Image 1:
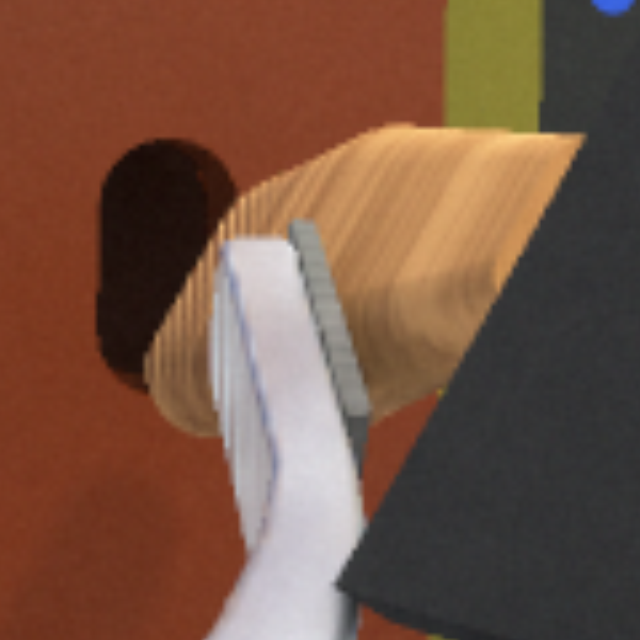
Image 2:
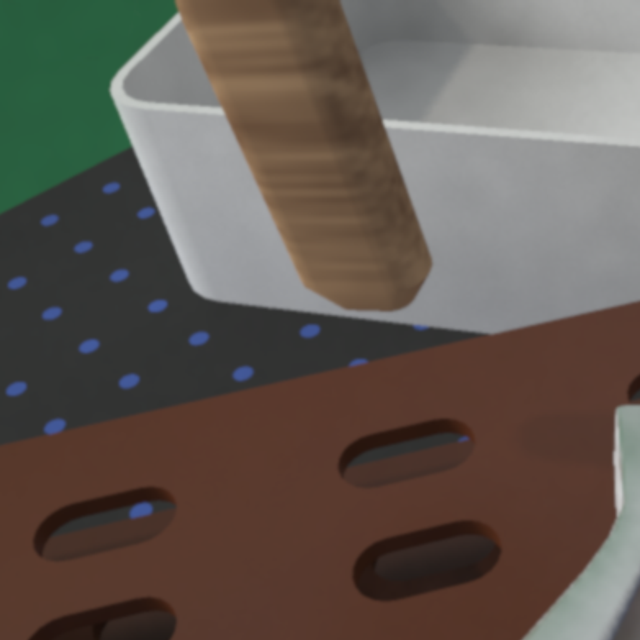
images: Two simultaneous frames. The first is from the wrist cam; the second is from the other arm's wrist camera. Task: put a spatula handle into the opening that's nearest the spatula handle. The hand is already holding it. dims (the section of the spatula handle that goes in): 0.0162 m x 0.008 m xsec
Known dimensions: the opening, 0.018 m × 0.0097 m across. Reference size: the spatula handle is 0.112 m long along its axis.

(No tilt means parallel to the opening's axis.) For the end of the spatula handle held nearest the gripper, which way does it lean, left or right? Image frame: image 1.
right
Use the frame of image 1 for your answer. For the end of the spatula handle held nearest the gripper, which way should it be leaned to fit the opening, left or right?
left
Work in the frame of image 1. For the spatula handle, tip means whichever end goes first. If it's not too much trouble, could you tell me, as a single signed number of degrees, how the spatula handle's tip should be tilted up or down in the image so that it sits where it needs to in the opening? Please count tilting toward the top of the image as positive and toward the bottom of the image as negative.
+6°
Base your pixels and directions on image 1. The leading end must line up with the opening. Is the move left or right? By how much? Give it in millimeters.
left, 2.0 mm
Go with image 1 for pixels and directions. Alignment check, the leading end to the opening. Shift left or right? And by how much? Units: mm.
left, 2.0 mm
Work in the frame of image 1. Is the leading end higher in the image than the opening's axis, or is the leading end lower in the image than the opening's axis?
lower
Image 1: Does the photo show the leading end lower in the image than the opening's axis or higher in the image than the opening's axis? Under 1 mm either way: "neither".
lower
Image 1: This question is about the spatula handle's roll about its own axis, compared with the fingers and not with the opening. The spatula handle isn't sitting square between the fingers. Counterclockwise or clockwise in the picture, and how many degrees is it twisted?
Clockwise, 30°
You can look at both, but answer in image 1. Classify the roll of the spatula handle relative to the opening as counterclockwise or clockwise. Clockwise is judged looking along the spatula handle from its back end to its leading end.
clockwise
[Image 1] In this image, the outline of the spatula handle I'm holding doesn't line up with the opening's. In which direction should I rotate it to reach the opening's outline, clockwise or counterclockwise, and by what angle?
Counterclockwise, 30°.
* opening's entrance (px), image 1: (168, 268)
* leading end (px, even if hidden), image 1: (237, 312)
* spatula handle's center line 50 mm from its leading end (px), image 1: (426, 266)
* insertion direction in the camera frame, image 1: [0.02, -0.06, 1.00]
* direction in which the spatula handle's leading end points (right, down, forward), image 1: [-0.02, 0.04, 1.00]
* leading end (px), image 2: (377, 297)
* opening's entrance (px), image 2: (406, 452)
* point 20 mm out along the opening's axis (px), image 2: (373, 335)
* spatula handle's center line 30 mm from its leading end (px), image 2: (281, 61)
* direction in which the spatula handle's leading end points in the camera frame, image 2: [0.20, 0.69, 0.69]
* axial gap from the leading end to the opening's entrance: 23.7 mm
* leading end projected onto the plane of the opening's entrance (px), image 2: (416, 438)
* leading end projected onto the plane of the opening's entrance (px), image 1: (196, 291)
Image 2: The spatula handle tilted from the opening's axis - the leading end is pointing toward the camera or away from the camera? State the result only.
toward
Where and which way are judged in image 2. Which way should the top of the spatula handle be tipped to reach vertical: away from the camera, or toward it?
toward
